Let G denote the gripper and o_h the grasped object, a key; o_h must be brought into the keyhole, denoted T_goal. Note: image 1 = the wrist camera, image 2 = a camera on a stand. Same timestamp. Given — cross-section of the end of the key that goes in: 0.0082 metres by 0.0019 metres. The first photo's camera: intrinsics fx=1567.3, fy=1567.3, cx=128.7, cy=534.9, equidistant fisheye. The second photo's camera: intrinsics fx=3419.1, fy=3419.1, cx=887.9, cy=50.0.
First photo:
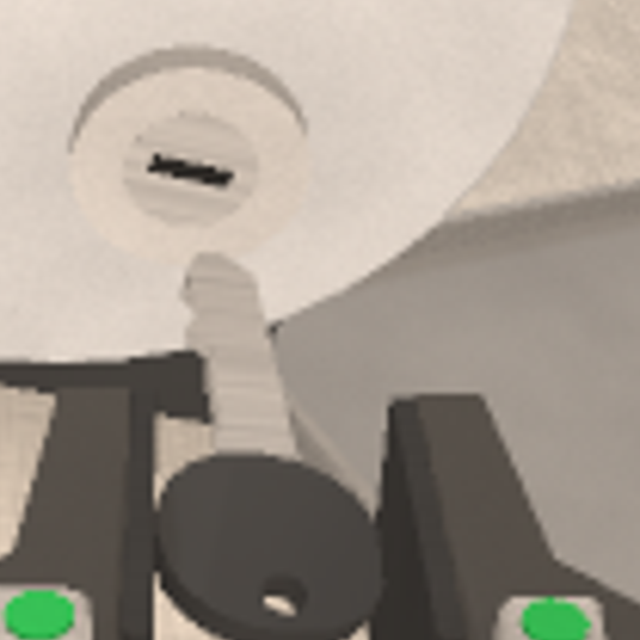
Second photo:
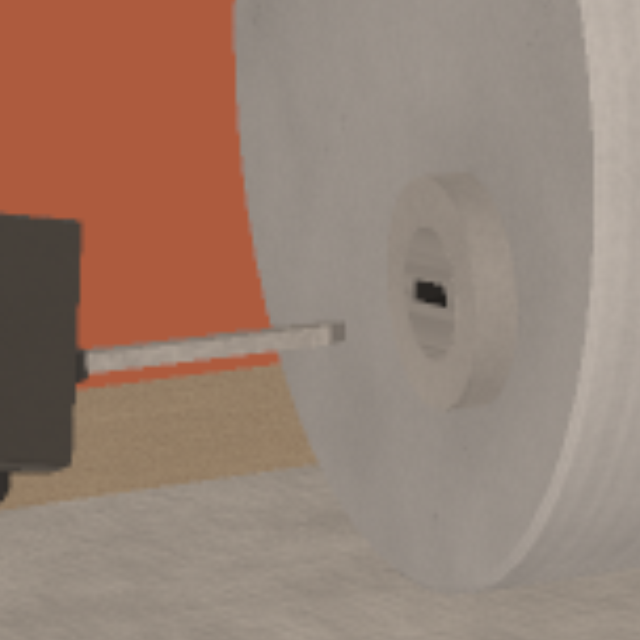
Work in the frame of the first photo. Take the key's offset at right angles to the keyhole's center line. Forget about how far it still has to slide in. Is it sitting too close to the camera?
No
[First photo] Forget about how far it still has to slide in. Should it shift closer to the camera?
Yes
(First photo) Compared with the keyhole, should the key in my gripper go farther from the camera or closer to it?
It should go closer to the camera.
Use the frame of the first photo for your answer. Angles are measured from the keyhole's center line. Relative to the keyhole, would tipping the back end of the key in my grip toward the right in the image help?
No
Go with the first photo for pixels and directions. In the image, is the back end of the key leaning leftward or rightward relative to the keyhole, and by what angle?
Rightward, 5°
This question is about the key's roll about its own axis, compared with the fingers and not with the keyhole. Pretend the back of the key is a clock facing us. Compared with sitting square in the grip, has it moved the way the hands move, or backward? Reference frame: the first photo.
It has moved the way the hands move, 12°.
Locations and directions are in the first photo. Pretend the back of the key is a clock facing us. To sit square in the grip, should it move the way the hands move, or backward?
It should move backward, 12°.
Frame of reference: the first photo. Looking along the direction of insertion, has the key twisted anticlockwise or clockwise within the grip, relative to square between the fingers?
clockwise
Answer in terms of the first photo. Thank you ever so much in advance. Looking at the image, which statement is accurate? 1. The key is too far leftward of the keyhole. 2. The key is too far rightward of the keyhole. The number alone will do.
2
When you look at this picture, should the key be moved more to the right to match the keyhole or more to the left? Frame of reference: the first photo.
left
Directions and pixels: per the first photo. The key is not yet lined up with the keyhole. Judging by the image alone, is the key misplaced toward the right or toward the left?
Toward the right
